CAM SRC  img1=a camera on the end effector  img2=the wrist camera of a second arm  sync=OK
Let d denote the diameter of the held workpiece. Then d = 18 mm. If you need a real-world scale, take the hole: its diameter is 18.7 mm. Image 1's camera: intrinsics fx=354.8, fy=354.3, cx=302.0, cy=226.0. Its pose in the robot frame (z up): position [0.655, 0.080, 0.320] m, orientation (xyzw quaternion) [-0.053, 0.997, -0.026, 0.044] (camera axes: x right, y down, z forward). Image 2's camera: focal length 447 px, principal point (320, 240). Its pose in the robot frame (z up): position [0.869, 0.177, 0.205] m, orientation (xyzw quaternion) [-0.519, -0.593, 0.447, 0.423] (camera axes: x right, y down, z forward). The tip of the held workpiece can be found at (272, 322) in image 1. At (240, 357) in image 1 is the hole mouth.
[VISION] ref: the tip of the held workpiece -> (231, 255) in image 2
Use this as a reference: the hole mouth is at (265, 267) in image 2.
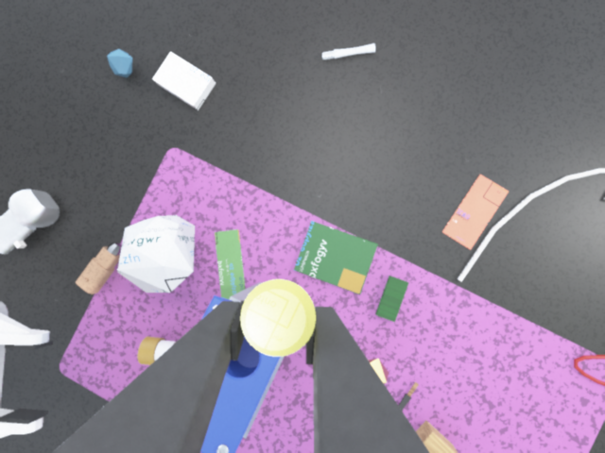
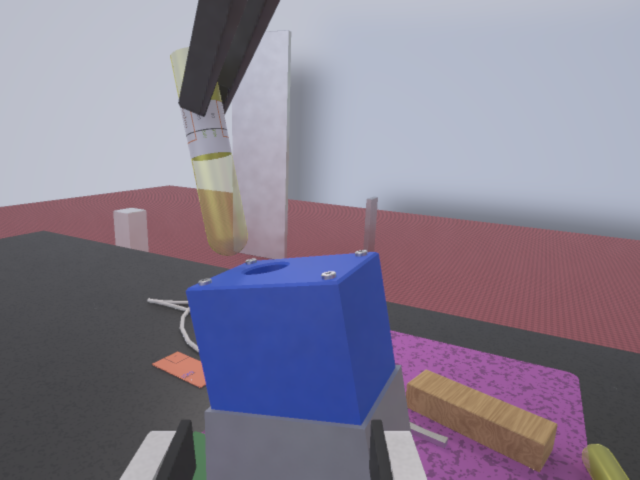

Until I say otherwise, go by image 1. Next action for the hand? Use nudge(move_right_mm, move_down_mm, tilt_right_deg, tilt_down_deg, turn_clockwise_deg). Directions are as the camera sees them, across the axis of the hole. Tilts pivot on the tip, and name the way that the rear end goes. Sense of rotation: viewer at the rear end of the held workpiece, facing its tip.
nudge(-15.6, 16.4, -5, 1, 0)
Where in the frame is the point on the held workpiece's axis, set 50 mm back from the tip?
(274, 320)
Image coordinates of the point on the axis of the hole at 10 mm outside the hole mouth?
(236, 360)
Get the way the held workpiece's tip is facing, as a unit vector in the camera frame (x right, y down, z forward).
[-0.10, 0.28, 0.96]
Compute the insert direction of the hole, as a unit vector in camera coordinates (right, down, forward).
[-0.01, 0.26, 0.97]
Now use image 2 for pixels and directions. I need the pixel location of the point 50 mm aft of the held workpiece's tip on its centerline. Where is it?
(209, 144)
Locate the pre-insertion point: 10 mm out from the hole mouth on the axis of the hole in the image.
(261, 244)
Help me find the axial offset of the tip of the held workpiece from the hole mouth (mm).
5 mm
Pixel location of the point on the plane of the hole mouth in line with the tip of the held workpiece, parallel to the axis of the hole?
(233, 266)
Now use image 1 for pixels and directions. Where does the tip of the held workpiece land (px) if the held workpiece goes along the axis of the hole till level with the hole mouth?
(273, 322)
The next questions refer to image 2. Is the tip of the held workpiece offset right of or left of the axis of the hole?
Left
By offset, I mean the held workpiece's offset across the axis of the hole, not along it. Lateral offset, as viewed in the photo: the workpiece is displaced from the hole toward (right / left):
Left
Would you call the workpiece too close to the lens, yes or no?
No
